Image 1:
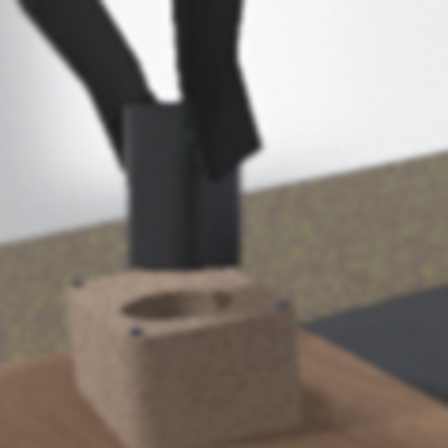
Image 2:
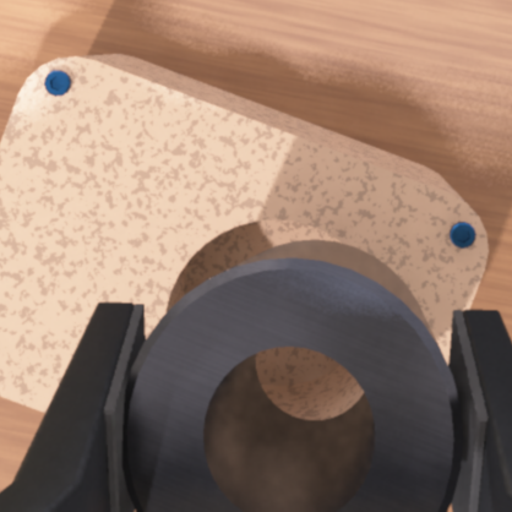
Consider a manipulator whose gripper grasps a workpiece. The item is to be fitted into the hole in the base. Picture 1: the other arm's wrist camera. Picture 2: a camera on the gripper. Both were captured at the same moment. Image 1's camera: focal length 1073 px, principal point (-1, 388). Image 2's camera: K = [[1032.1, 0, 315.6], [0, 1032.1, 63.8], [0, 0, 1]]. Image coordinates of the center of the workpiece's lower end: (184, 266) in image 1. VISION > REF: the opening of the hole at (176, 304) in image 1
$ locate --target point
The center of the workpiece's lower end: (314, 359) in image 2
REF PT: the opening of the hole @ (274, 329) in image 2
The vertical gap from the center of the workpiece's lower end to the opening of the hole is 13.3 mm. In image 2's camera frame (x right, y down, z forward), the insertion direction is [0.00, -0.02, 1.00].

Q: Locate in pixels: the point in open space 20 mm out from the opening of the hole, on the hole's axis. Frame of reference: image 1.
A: (170, 243)
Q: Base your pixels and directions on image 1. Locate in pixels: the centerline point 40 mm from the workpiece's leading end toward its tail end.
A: (183, 134)
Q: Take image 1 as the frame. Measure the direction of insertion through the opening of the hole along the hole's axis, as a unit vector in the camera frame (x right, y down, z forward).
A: [0.14, 0.94, 0.32]
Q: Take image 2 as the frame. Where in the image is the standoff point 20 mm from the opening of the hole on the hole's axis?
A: (269, 368)
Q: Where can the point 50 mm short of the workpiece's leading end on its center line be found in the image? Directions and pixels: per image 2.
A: (289, 435)
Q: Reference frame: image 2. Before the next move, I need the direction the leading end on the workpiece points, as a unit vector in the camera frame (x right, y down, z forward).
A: [0.05, 0.13, 0.99]
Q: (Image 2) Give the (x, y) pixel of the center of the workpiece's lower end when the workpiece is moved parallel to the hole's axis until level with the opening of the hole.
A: (313, 334)
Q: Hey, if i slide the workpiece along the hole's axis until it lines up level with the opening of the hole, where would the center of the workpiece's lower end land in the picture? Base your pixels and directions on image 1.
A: (187, 307)
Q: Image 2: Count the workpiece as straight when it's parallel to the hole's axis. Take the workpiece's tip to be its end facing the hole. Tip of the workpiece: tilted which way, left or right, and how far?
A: 4° to the right
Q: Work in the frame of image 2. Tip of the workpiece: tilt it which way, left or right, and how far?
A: 4° to the left
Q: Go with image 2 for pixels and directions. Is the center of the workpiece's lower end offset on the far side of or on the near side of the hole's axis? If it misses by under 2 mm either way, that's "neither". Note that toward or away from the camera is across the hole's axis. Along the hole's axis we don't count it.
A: neither
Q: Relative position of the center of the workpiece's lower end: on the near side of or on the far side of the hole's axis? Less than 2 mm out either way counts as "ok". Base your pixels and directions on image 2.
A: ok
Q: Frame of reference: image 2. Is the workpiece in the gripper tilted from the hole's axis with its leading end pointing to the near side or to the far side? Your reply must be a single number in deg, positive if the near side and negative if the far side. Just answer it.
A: -8
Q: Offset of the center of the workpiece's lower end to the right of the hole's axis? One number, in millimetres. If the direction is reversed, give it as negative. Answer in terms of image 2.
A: 6
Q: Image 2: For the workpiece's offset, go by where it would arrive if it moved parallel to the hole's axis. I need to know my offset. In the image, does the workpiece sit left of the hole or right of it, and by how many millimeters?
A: Right of it, 6 mm
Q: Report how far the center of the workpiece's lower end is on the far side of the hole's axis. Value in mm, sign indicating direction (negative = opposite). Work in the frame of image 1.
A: -6
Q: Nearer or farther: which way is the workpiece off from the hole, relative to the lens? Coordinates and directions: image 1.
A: Nearer
